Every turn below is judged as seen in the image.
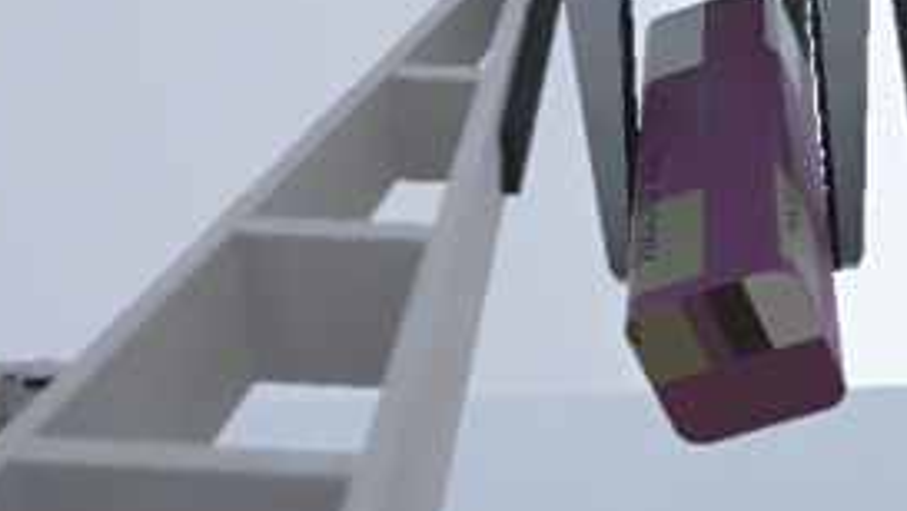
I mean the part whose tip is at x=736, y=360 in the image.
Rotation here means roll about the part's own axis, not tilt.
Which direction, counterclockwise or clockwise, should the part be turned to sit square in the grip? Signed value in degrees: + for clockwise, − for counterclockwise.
16.4
